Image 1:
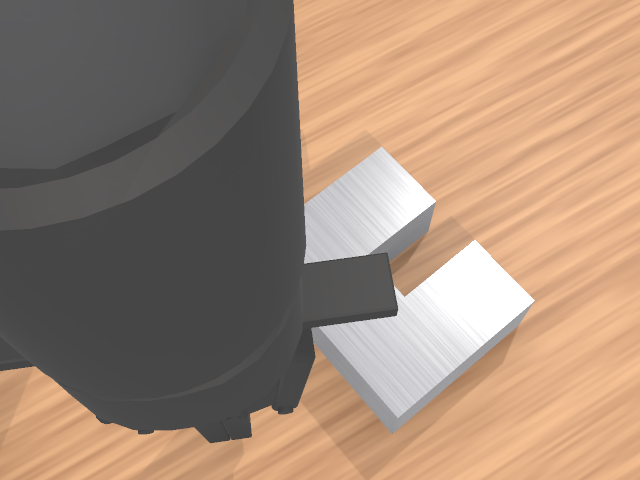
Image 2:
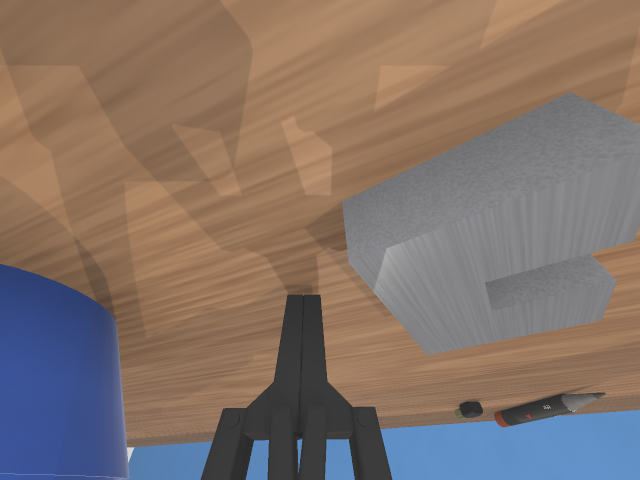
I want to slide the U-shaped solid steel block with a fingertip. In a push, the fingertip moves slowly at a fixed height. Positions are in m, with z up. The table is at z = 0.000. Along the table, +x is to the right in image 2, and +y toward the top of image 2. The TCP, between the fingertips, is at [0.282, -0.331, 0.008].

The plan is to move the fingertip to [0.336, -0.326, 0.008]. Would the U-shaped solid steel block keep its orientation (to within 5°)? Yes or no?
No
